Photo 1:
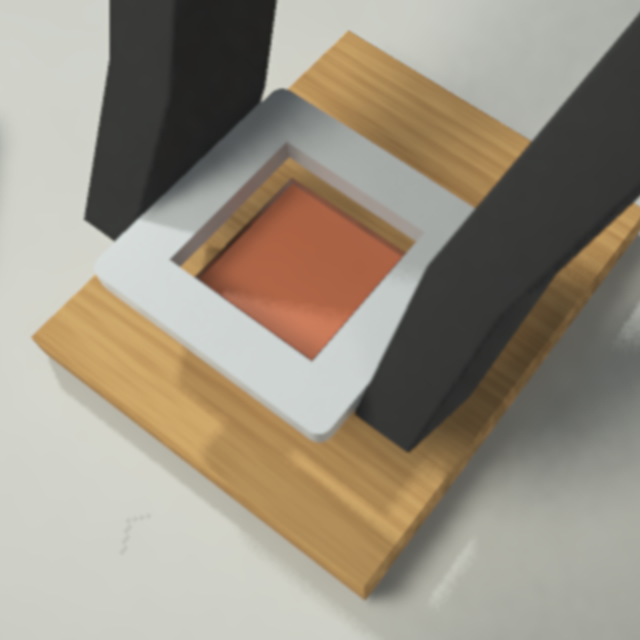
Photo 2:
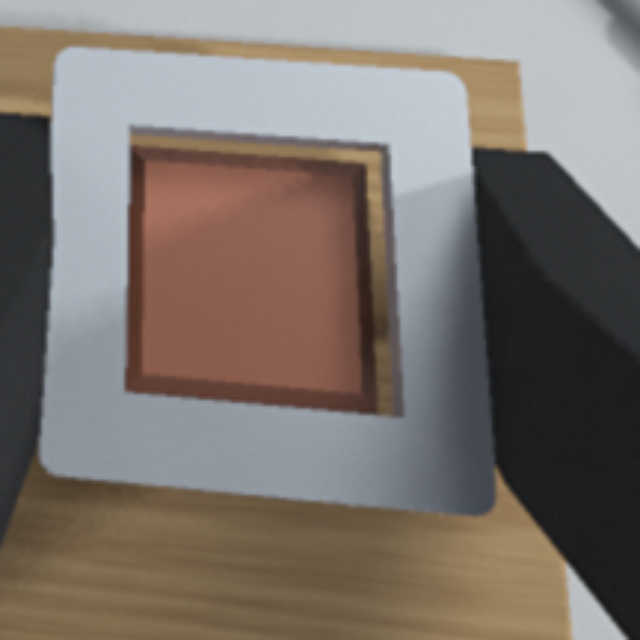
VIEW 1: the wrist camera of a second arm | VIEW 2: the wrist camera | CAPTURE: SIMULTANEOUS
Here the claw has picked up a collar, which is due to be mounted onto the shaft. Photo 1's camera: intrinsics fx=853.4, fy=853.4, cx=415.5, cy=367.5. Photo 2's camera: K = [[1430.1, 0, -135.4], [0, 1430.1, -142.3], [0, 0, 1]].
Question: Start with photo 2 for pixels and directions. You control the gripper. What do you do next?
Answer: It's lined up and straight, so guide it straight on.
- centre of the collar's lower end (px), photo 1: [300, 259]
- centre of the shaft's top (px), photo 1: [301, 267]
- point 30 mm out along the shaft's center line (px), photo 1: [281, 144]
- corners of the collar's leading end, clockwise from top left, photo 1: [96, 281], [282, 100], [496, 238], [322, 449]
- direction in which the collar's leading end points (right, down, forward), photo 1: [-0.05, 0.39, 0.92]
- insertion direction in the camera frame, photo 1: [-0.04, 0.39, 0.92]
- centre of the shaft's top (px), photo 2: [249, 272]
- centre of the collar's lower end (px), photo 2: [253, 270]
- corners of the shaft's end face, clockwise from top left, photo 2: [145, 160], [352, 176], [362, 393], [142, 373]
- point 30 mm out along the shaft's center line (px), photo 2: [311, 224]
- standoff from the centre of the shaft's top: 0.2 cm
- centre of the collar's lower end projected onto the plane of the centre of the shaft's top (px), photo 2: [249, 273]
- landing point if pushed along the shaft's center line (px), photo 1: [302, 267]

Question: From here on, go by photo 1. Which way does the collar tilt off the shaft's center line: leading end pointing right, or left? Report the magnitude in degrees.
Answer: 0°
